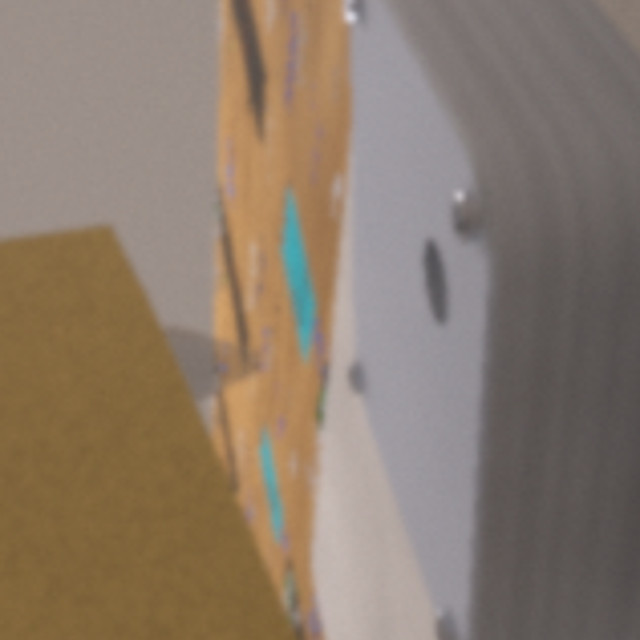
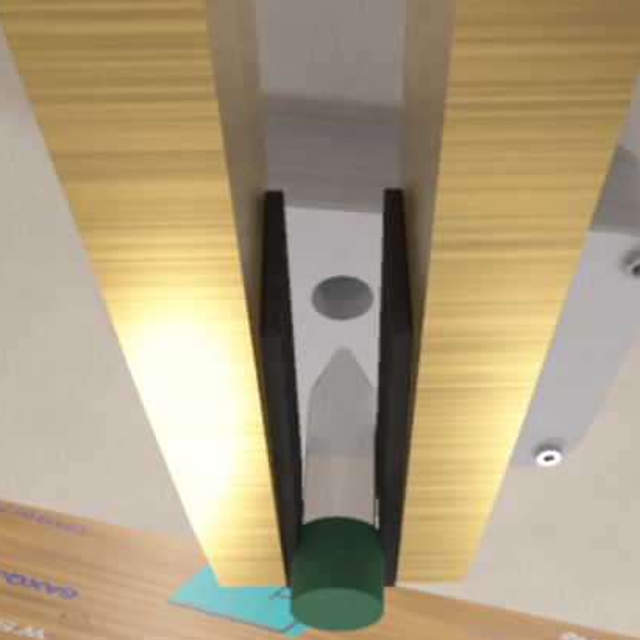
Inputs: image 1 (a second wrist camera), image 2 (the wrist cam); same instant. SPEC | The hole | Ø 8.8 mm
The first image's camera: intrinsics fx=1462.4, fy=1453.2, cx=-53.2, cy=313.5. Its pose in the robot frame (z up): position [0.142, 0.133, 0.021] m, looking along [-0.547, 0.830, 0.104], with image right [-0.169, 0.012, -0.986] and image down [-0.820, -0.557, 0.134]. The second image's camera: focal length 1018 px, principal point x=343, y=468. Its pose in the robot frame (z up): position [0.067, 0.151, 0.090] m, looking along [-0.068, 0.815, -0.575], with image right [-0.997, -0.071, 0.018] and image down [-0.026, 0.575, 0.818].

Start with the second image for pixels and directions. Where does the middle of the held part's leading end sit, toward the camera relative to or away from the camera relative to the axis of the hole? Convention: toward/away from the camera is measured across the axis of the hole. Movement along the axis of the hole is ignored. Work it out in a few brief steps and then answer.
The second image: leading end at x=343, y=352, hole at x=342, y=298
The first image: leading end at x=256, y=360, hole at x=435, y=282
Let g be the gap along the axis, d the offset away from the second image's camera, and s the offset to the right in the second image
s ≈ 0.0 mm
In the second image it looks 6.5 mm out along the axis: 0.71 g + 0.7 d = 6.5
In the first image it looks 16.7 mm out along the axis: 0.98 g + 0.19 d + 0.11 s = 16.7
Solving: g = 19.0 mm, d = -10.0 mm
So: Toward
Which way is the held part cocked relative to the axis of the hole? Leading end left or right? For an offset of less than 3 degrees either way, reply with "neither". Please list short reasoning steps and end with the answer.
Leading end at x=343, y=352
30 mm back along its center line: x=338, y=568
If it were straight, that would be at x=349, y=568
The difference has a component of 11.1 px left
At about 9.57 px/mm, that's 11.1 / 9.57 = 1.2 mm
Its rear end leans asin(1.2 / 30) = 2° that way, so its leading end points right
So: neither
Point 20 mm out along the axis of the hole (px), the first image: x=230, y=309
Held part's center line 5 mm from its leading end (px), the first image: x=202, y=365
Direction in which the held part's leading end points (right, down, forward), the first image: [0.99, -0.10, -0.09]
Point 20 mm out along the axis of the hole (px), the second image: x=345, y=410
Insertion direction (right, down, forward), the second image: [-0.02, -0.82, 0.58]
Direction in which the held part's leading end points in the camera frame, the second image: [0.02, -0.82, 0.57]
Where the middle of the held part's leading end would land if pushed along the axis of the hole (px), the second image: x=341, y=244
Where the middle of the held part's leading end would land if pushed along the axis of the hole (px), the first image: x=464, y=333
